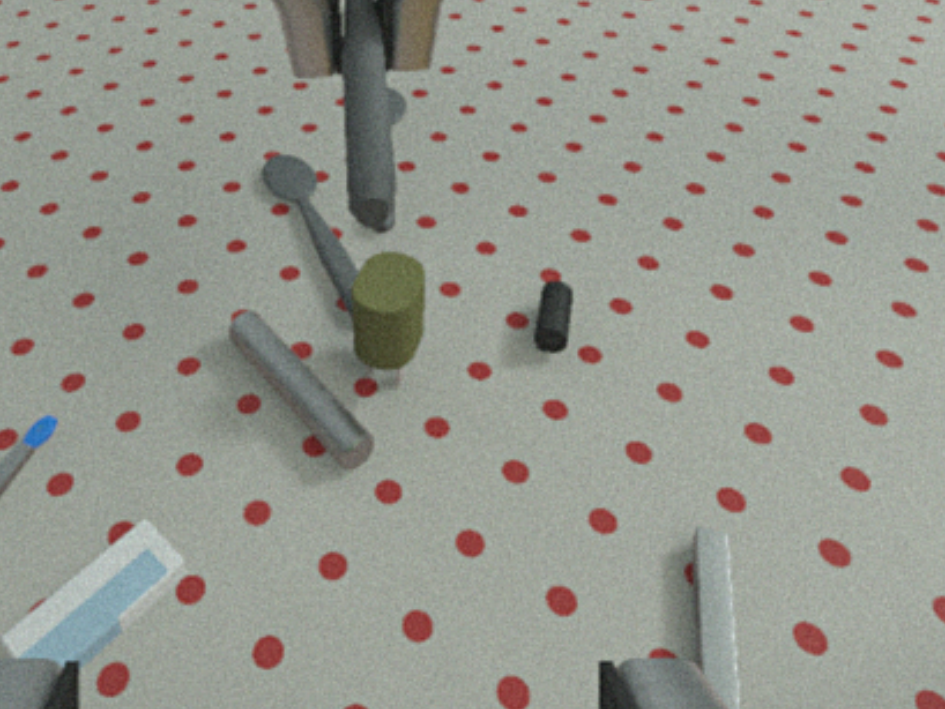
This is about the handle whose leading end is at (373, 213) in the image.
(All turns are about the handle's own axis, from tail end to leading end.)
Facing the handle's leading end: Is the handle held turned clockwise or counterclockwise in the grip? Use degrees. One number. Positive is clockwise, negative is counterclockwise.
5
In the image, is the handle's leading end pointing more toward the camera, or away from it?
Toward
